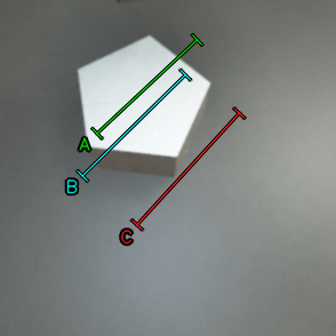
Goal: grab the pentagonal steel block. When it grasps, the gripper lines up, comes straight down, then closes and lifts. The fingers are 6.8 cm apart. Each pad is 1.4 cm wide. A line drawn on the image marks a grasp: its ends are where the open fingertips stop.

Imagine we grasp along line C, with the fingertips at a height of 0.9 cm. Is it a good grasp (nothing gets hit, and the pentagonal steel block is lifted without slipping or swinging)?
No.
